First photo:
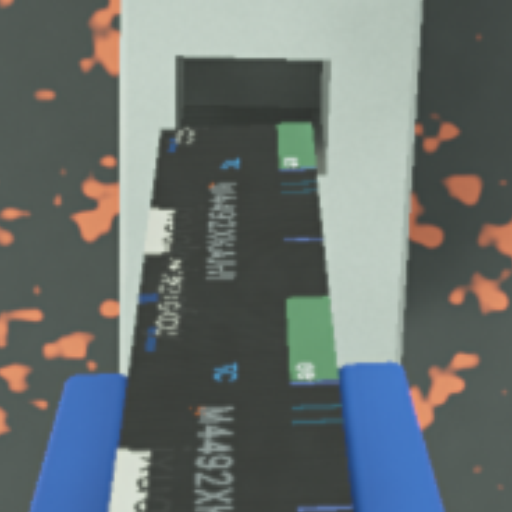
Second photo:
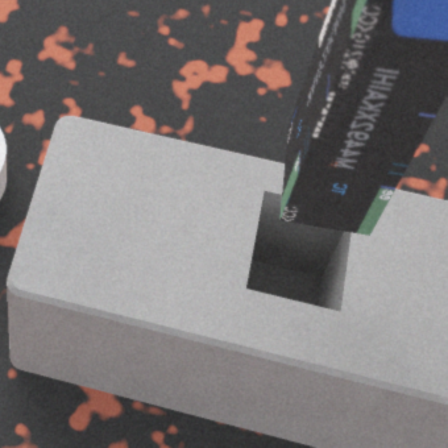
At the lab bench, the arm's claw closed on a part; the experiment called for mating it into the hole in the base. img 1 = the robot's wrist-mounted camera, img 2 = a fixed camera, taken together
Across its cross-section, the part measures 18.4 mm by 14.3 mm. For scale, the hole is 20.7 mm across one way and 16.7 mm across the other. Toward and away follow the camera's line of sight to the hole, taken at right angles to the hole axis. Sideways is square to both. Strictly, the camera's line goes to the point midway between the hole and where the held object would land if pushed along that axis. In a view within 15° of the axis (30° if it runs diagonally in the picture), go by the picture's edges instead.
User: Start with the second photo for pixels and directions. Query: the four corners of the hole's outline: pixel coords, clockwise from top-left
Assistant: x=264, y=190, x=354, y=211, x=340, y=311, x=246, y=288
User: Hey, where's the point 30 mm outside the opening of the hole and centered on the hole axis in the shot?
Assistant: x=339, y=162
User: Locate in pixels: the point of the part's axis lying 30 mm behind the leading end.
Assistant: x=373, y=75
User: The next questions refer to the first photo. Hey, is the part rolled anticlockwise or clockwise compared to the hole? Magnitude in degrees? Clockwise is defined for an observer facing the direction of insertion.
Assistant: Anticlockwise, 4.2°
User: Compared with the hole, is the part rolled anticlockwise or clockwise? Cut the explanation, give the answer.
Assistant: Anticlockwise
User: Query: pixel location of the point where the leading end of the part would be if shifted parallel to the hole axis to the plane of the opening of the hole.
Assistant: x=241, y=118
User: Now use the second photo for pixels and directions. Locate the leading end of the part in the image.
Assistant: x=327, y=180
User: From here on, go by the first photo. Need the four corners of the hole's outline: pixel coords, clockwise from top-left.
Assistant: x=175, y=55, x=331, y=60, x=326, y=176, x=174, y=171
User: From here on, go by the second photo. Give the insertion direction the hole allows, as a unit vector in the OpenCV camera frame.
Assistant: [0.00, 0.54, 0.84]
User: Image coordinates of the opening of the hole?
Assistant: x=301, y=249
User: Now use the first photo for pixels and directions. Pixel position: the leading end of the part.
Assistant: x=238, y=179
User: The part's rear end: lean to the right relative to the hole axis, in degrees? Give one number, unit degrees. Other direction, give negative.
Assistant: +0.7
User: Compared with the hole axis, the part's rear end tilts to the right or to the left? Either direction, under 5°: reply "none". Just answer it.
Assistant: none
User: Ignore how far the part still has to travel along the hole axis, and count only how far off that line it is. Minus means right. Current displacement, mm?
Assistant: 1 mm
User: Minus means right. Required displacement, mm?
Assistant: -1 mm
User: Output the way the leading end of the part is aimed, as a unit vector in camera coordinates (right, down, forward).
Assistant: [0.00, -0.31, 0.95]
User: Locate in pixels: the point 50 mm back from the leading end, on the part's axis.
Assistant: x=237, y=373
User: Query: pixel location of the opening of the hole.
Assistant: x=251, y=116
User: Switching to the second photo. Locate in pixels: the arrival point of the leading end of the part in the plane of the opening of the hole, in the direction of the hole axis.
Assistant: x=300, y=242
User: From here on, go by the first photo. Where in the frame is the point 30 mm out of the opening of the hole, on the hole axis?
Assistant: x=249, y=201
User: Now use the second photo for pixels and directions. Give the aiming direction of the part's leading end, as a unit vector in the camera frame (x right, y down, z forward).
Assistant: [0.01, 0.53, 0.85]
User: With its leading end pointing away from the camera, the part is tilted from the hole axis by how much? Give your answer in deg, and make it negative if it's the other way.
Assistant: +0.7
